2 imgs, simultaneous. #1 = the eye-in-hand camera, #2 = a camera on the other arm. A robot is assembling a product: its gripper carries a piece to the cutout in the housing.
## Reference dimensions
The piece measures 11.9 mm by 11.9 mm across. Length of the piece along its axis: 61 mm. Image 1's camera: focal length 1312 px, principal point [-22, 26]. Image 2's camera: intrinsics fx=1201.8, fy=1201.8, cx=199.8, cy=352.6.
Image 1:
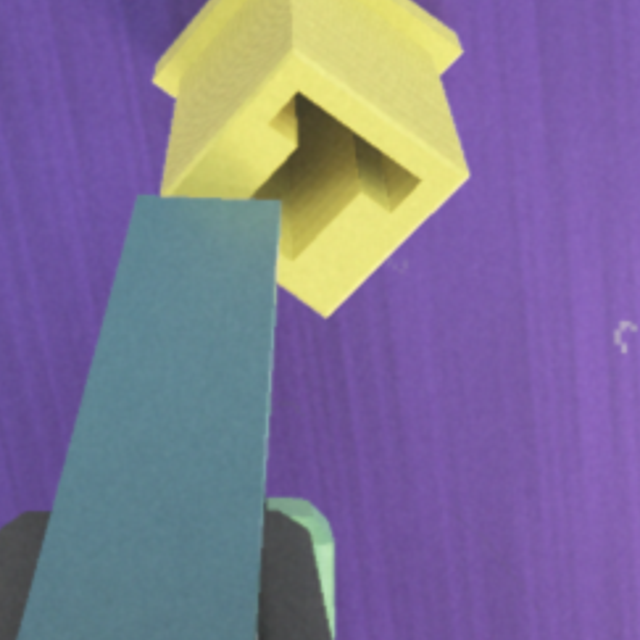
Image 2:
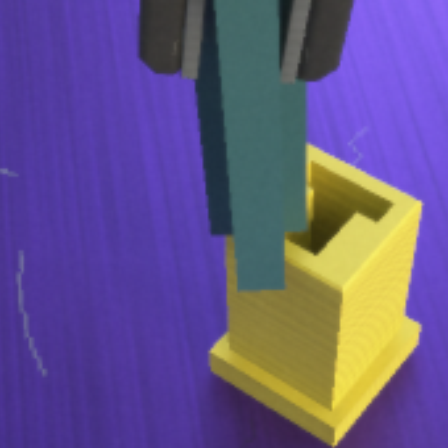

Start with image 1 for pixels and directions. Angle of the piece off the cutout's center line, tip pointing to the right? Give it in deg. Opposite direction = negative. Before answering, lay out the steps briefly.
Tip at [209, 259]
30 mm back along its center line: [173, 496]
If it were straight, that would be at [189, 493]
The difference has a component of 15.9 px to the left
At about 15.6 px/mm, that's 15.9 / 15.6 = 1.0 mm
Its tail end leans asin(1.0 / 30) = 2° that way, so its tip points to the right
Answer: +2
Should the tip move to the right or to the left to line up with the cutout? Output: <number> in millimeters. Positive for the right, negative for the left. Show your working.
Tip at [209, 259], cutout at [310, 189]
Gap along the axis ≈ 0.7 mm
Pushed straight in, it lands at [209, 255]
Its miss has a component of 99.0 px to the left
Scale that way ≈ 12.08 px/mm
Offset = 99.0 / 12.08 = 8.2 mm
Answer: +8.2
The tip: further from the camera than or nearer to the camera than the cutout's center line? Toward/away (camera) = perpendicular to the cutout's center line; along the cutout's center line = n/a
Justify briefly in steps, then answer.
Image 1: tip at [209, 259], cutout at [310, 189]
Image 2: tip at [259, 251], cutout at [324, 212]
Let g be the gap along the axis, d the offset away from image 1's camera, and s the offset to the right in image 1
s ≈ -8.2 mm
In image 1 it looks 5.7 mm out along the axis: 0.46 g + 0.89 d + 0.07 s = 5.7
In image 2 it looks -5.2 mm out along the axis: 0.66 g - 0.75 d + 0.07 s = -5.2
Solving: g = 0.6 mm, d = 6.7 mm
Answer: further
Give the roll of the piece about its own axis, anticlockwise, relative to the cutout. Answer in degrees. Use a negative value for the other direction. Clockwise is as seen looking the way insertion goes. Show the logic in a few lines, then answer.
Across its tip, its midline runs from [140, 255] to [280, 262]
Matched to the cutout, that would run from [153, 218] to [264, 299]
So it's rolled about 39° anticlockwise
Answer: +39
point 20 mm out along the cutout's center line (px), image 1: [317, 321]
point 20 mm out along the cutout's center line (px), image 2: [332, 93]
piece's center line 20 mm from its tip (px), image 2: [253, 135]
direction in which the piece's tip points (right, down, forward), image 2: [0.07, 0.56, 0.83]
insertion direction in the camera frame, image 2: [0.04, 0.57, 0.82]
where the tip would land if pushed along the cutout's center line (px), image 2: [259, 255]
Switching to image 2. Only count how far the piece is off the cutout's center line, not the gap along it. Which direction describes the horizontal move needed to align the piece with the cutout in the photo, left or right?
Right
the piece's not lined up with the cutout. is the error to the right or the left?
to the left
